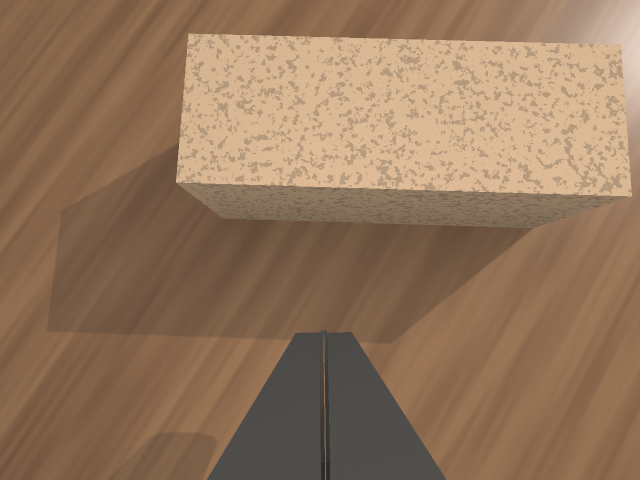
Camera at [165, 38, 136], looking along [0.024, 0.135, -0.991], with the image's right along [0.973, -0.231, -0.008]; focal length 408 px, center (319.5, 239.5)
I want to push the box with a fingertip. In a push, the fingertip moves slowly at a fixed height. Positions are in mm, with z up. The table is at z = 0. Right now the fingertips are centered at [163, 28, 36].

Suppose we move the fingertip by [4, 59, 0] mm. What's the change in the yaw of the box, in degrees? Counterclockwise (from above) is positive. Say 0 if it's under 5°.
-24

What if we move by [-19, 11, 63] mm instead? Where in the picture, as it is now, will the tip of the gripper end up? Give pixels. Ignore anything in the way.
[84, 350]

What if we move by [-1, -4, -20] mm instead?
[324, 349]

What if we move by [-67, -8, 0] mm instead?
[50, 445]

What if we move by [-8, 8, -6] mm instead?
[287, 316]
